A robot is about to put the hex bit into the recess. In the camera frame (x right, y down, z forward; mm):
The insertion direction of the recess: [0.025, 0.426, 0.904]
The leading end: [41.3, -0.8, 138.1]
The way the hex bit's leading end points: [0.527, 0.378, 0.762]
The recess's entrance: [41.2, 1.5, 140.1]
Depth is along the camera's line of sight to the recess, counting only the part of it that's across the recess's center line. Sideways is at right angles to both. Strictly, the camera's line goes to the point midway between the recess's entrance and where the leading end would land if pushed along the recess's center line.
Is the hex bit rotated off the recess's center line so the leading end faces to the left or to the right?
Right
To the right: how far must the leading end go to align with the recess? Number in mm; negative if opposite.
+0.6
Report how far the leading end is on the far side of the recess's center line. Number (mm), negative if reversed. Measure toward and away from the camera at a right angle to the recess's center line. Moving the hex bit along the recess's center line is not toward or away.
+1.1
